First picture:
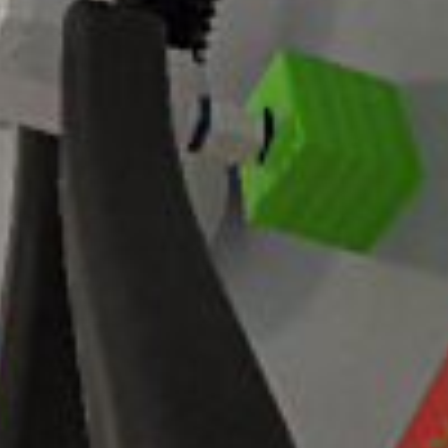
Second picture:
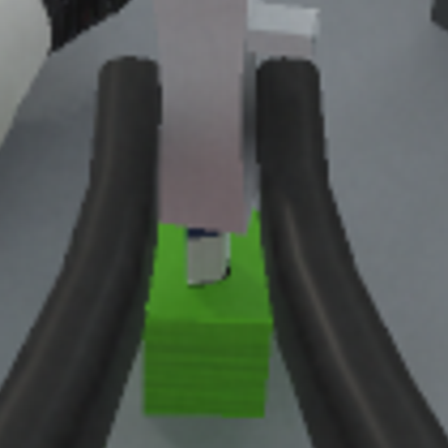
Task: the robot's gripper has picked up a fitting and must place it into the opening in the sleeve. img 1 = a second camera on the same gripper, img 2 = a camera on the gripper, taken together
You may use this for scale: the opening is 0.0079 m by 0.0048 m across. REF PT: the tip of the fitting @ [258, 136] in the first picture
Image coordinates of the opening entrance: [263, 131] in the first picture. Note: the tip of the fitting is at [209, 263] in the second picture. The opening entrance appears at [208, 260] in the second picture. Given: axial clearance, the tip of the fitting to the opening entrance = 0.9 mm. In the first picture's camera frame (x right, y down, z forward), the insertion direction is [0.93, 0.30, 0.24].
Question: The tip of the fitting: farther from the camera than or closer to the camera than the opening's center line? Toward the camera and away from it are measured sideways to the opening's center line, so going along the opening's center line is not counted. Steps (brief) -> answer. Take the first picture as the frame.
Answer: The first picture: leading end at [258, 136], opening at [263, 131]
The second picture: leading end at [209, 263], opening at [208, 260]
Let g be the gap along the axis, d the offset away from the first picture's camera, and s the offset downward in the first picture
s ≈ 0.7 mm
In the first picture it looks 0.5 mm out along the axis: 0.92 g + 0.38 d = 0.5
In the second picture it looks 0.1 mm across the axis (right is positive): -0.65 d - 0.76 s = 0.1
Solving: g = 0.9 mm, d = -1.0 mm
Answer: Closer
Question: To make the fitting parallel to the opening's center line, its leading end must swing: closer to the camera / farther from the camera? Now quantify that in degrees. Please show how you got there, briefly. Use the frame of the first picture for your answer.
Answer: If it were straight, the fitting would be seen about 68° from end-on
It's seen about 69° from end-on
Its back end leans 69 - 68 = 1° farther from the camera, so its leading end points closer to the camera
Answer: Farther, 1 degree
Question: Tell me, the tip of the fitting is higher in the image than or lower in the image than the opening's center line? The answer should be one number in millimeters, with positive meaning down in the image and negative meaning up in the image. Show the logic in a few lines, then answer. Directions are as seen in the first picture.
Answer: Leading end at [258, 136], opening at [263, 131]
Gap along the axis ≈ 0.9 mm
Pushed straight in, it lands at [265, 138]
Its miss has a component of 6.0 px down in the image
Scale that way ≈ 8.46 px/mm
Offset = 6.0 / 8.46 = 0.7 mm
Answer: +0.7
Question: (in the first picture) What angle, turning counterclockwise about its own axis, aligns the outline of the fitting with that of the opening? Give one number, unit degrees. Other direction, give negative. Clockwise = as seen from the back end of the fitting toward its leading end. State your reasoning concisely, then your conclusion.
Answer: Across its leading end, its midline runs from [257, 113] to [258, 160]
Matched to the opening, that would run from [255, 116] to [261, 157]
So it's rolled about 11° clockwise
Answer: +11
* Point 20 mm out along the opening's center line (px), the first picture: [108, 84]
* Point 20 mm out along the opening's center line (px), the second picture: [215, 124]
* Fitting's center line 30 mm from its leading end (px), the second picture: [209, 45]
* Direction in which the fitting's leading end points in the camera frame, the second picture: [0.00, 0.80, 0.60]
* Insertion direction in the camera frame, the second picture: [-0.04, 0.79, 0.61]
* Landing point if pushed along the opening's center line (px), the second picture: [209, 269]
